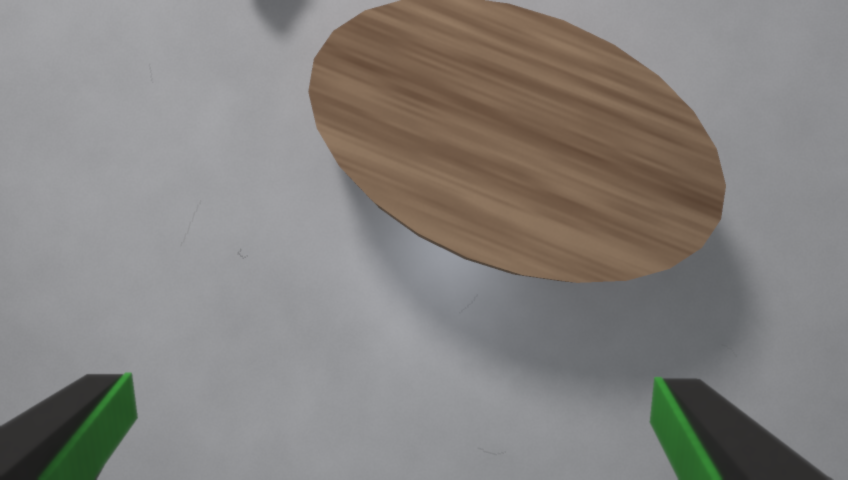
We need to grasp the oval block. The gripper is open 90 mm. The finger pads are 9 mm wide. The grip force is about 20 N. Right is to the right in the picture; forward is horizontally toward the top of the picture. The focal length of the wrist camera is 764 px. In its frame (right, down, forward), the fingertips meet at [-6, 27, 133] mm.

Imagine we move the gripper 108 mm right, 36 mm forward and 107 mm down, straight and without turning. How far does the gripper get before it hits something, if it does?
All the way

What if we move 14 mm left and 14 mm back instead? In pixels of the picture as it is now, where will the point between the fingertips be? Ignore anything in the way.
[311, 476]

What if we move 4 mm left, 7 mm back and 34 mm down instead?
[380, 405]
